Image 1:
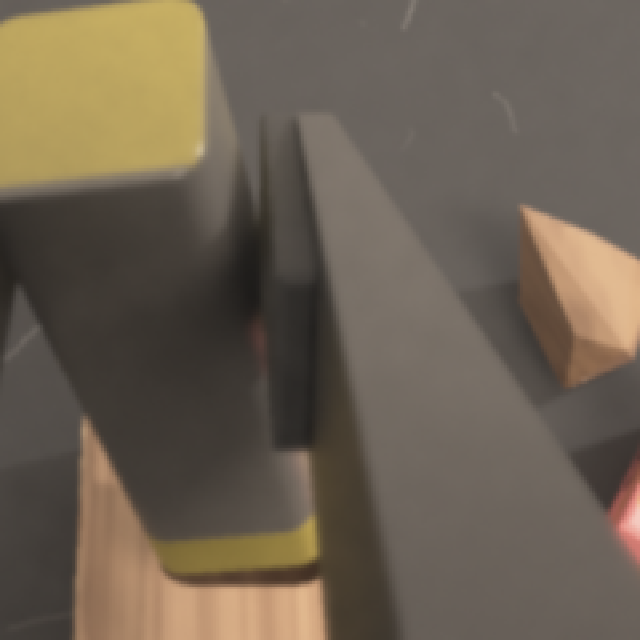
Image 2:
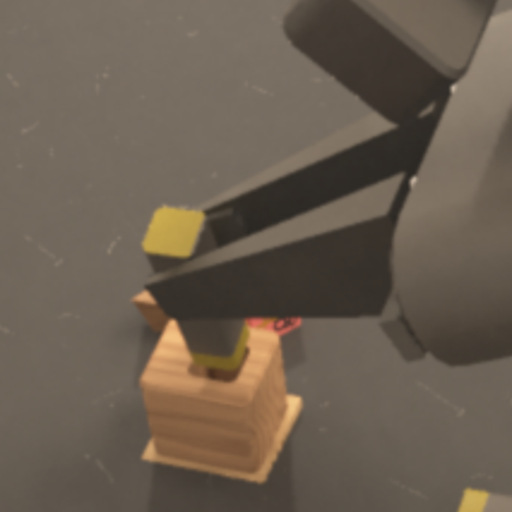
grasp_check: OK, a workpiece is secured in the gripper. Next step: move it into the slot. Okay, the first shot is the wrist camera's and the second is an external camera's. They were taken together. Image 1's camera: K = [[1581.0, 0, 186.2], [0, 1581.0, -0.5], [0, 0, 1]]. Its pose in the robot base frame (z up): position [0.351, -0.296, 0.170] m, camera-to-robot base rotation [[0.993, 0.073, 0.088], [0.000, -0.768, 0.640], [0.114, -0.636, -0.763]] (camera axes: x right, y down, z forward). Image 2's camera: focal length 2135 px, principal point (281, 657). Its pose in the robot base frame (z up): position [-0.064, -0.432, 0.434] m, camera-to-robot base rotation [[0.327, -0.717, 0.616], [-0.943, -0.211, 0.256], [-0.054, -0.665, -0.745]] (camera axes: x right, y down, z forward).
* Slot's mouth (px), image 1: (242, 500)
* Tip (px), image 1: (238, 487)
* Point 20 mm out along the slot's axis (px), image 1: (249, 402)
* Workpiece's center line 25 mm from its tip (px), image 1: (181, 339)
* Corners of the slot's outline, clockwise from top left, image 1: (158, 420), (322, 420), (332, 586), (156, 586)
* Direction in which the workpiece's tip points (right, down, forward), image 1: [0.20, 0.67, 0.72]
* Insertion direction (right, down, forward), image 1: [0.00, 0.64, 0.77]
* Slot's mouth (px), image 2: (219, 360)
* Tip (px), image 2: (221, 346)
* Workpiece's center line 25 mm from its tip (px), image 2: (200, 296)
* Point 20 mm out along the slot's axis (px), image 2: (210, 311)
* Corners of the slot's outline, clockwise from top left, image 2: (203, 337), (252, 346), (235, 384), (184, 374)
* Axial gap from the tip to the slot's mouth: 6.9 mm
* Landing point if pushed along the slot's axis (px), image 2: (223, 362)
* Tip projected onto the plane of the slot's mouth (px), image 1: (236, 518)

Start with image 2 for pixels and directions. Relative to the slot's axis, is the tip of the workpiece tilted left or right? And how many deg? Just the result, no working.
8° right

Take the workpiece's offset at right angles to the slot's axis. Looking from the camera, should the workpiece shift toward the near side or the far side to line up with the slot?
Far side

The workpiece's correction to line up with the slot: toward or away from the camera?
Away

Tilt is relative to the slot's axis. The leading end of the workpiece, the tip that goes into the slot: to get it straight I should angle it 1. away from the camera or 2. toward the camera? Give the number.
2
